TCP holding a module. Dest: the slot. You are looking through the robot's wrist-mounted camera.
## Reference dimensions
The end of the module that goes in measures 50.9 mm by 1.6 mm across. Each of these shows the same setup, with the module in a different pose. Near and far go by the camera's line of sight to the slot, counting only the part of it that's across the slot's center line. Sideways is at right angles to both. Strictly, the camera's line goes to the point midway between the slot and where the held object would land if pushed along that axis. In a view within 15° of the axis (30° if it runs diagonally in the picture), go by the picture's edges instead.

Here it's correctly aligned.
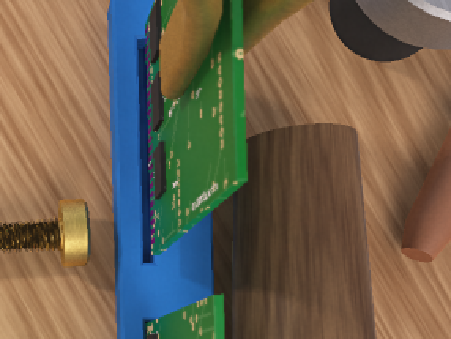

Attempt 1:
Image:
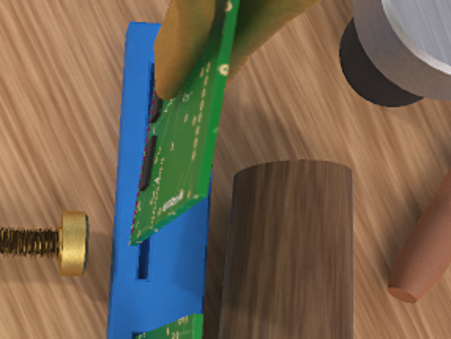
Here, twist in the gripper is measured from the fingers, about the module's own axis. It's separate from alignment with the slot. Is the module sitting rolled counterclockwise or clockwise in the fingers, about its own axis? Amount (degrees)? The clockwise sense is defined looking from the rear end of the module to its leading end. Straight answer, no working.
10 deg clockwise
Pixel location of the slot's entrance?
(150, 170)
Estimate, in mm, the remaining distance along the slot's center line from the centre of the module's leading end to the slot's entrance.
13 mm

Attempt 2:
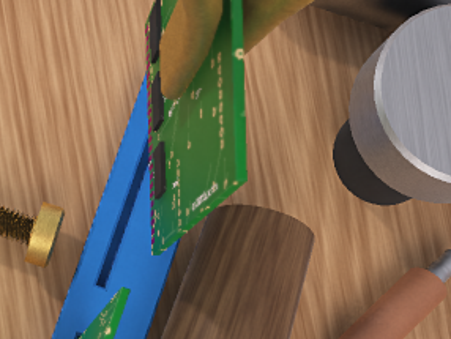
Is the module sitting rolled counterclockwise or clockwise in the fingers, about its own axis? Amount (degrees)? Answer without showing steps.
0 deg
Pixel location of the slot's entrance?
(134, 190)
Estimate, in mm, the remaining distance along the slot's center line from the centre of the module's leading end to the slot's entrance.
22 mm

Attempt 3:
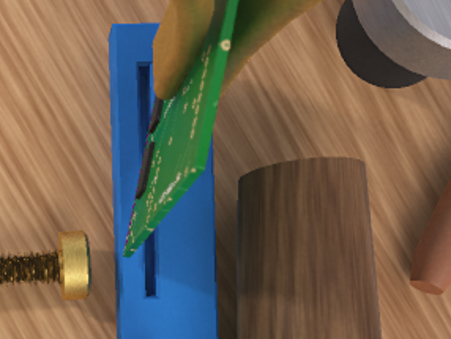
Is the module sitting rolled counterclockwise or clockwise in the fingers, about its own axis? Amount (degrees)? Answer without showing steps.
13 deg clockwise
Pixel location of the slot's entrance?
(148, 180)
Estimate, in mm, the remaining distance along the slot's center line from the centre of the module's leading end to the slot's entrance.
2 mm

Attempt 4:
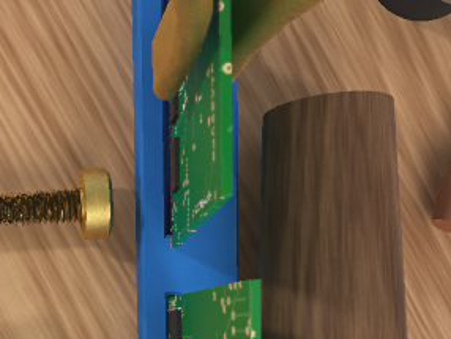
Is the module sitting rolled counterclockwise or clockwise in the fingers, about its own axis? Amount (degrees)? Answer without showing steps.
0 deg
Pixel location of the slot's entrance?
(171, 116)
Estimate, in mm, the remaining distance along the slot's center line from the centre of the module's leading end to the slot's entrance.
0 mm

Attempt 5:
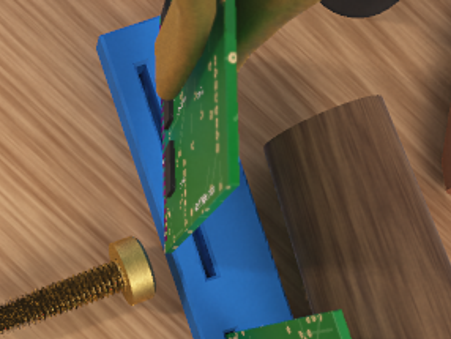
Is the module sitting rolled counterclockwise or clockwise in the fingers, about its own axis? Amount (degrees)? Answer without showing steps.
0 deg
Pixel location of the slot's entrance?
(176, 170)
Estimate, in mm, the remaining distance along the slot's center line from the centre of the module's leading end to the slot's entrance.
8 mm

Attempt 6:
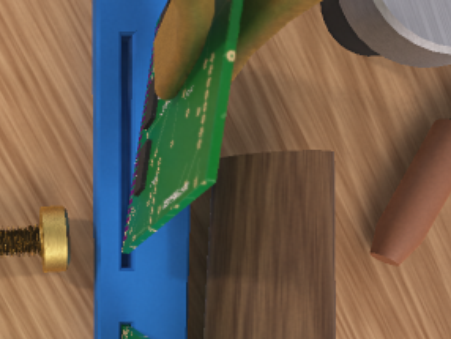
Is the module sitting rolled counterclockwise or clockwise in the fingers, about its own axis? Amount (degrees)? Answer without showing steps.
10 deg clockwise
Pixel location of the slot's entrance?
(127, 154)
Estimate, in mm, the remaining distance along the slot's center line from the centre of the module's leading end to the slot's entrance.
Can't tell exactly from nearly end-on: probably 0 to 10 mm. A side view would help.

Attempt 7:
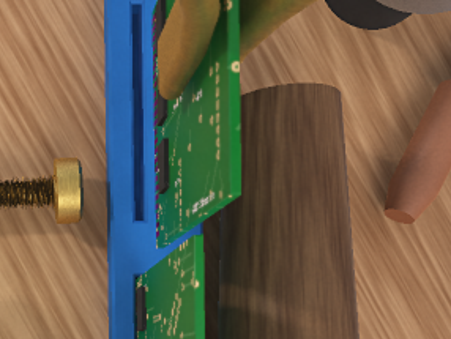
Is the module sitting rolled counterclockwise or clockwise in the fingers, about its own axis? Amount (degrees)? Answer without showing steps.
0 deg
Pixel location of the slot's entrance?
(138, 111)
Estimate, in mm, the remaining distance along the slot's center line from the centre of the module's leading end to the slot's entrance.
13 mm
